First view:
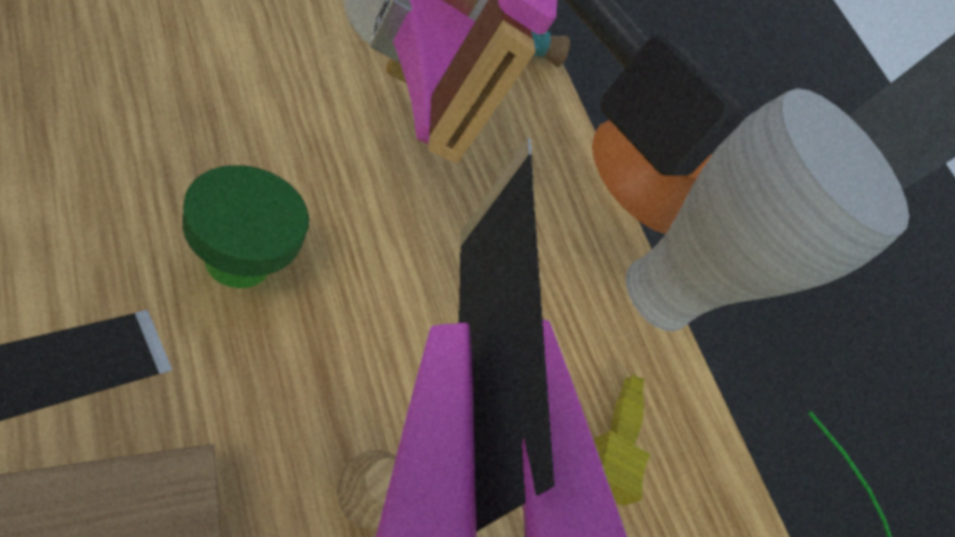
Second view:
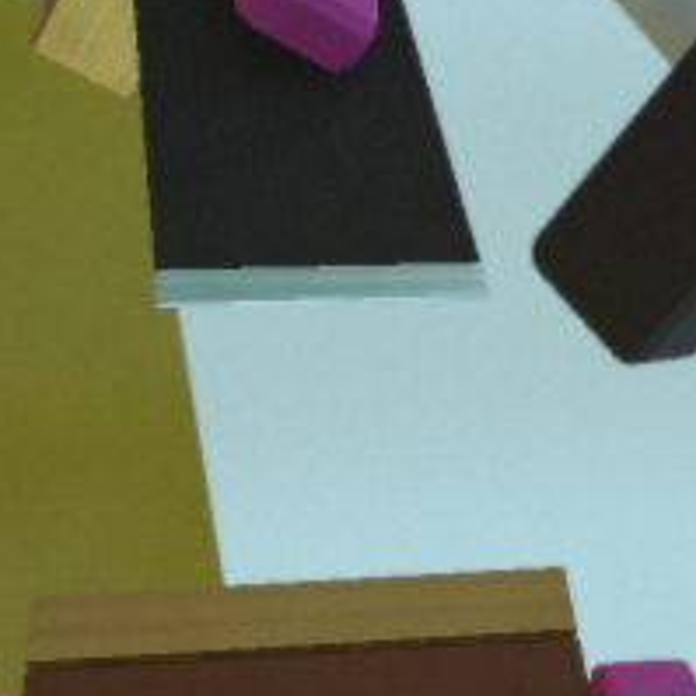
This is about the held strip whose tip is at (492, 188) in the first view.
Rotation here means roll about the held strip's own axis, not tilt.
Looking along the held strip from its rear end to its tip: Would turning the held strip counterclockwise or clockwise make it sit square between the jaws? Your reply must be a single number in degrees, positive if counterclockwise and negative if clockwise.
+30

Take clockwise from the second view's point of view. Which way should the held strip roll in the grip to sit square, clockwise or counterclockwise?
clockwise

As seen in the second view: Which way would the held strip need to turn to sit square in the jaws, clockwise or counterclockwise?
clockwise
